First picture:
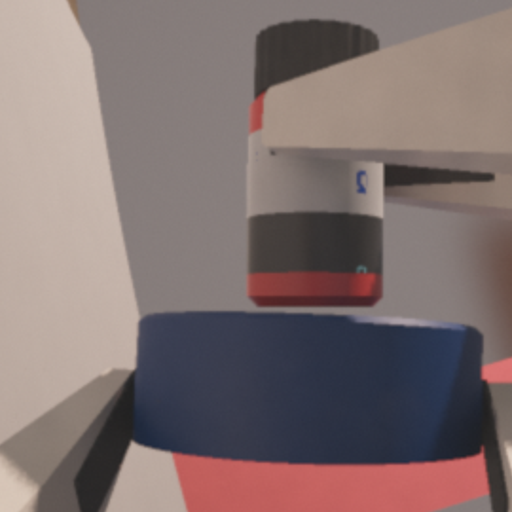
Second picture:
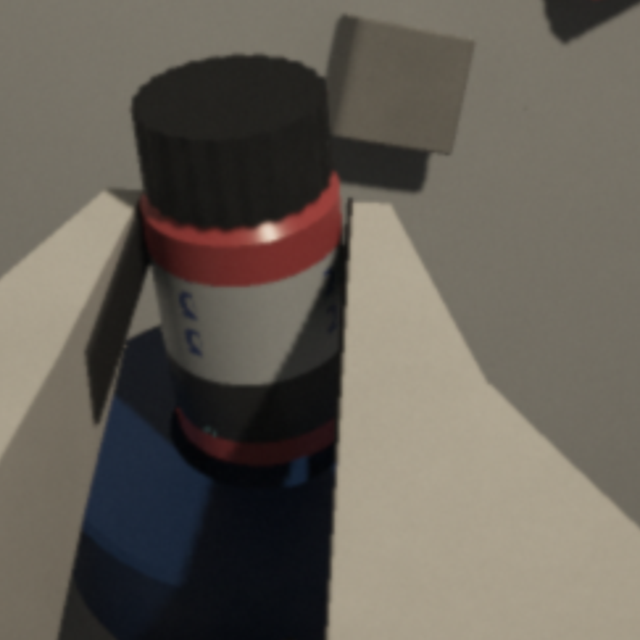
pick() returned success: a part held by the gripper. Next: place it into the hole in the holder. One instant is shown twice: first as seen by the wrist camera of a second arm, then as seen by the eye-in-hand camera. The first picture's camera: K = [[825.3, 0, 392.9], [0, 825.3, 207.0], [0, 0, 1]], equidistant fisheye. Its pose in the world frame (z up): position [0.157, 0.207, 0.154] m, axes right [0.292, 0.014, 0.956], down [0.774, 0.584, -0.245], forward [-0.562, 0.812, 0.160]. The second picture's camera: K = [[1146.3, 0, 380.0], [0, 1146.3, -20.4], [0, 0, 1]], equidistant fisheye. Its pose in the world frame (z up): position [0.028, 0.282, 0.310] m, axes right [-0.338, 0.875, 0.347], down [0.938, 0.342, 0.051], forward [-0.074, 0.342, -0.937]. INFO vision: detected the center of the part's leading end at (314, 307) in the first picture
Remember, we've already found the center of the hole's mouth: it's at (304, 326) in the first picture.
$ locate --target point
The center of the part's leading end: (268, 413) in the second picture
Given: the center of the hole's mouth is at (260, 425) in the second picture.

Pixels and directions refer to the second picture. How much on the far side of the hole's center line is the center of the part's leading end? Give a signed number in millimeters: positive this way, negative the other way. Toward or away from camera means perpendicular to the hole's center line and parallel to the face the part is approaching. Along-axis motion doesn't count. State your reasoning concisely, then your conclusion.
The second picture: leading end at (268, 413), hole at (260, 425)
The first picture: leading end at (314, 307), hole at (304, 326)
Let g be the gap along the axis, d the offset away from the second picture's camera, and s the offset to the right in the second picture
s ≈ 1.3 mm
In the second picture it looks 1.7 mm out along the axis: 0.73 g + 0.68 d = 1.7
In the first picture it looks 1.8 mm across the axis (right is positive): -0.97 d + 0.26 s = 1.8
Solving: g = 3.7 mm, d = -1.5 mm
=> -1.5
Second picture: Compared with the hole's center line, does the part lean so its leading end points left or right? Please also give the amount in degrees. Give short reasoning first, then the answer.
Leading end at (268, 413)
50 mm back along its center line: (230, 110)
If it were straight, that would be at (267, 111)
The difference has a component of 37.9 px left
At about 8.06 px/mm, that's 37.9 / 8.06 = 4.7 mm
Its rear end leans asin(4.7 / 50) = 5° that way, so its leading end points right
=> 5° right
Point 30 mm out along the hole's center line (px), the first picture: (310, 170)
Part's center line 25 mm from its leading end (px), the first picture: (315, 175)
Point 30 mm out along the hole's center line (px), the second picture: (258, 262)
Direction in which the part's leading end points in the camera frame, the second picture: [0.05, 0.94, 0.34]
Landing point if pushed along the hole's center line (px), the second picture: (269, 432)
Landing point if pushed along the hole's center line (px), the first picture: (314, 326)
